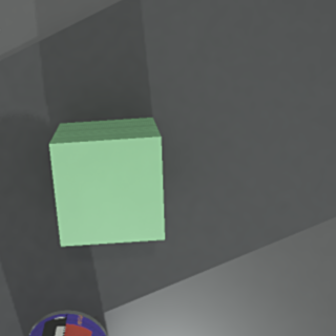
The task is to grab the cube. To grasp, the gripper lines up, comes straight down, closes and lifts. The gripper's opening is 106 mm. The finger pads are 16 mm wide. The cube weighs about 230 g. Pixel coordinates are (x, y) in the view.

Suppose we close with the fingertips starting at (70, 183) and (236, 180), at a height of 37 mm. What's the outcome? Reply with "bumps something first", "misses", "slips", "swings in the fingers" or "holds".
bumps something first
